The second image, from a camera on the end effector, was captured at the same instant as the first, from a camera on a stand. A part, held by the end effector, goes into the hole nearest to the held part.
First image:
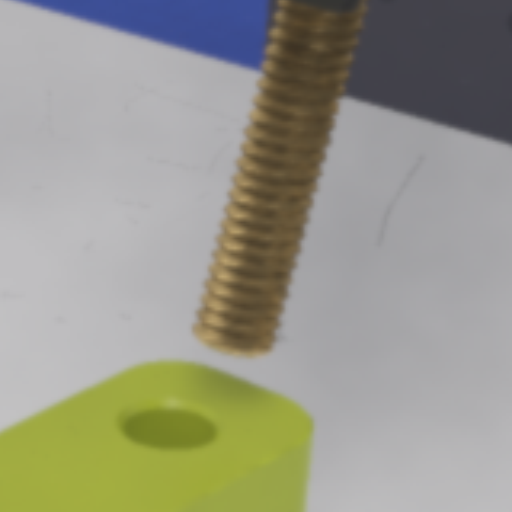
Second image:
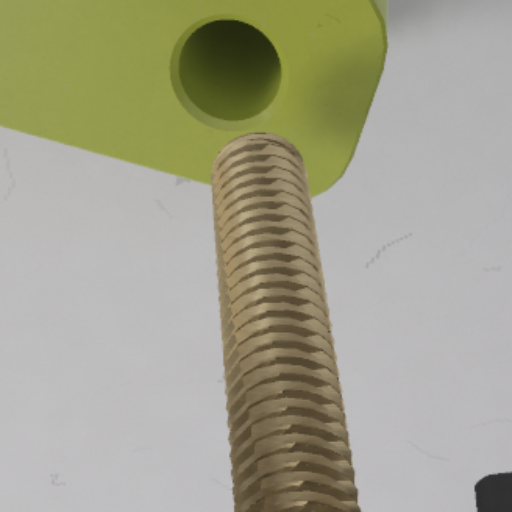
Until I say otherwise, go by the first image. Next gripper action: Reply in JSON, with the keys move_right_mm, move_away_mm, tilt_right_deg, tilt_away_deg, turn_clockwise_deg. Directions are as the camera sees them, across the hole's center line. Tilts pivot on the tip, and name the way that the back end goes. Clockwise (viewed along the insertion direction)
{"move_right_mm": -7.9, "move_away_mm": -1.9, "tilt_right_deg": -10, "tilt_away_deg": -5, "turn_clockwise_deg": 0}
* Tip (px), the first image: (232, 341)
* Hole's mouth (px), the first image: (170, 423)
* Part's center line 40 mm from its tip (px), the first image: (304, 70)
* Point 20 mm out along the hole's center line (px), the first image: (178, 298)
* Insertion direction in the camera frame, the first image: [0.04, 0.86, 0.51]
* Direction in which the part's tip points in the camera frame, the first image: [-0.15, 0.88, 0.45]
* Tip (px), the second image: (258, 171)
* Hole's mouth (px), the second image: (229, 74)
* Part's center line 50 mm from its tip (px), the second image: (294, 483)
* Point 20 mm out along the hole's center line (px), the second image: (211, 147)
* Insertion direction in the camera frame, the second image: [0.06, -0.68, 0.73]
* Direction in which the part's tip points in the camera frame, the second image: [-0.09, -0.76, 0.64]
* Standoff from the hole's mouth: 12.8 mm
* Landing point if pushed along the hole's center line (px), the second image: (266, 124)
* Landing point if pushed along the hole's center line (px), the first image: (226, 421)
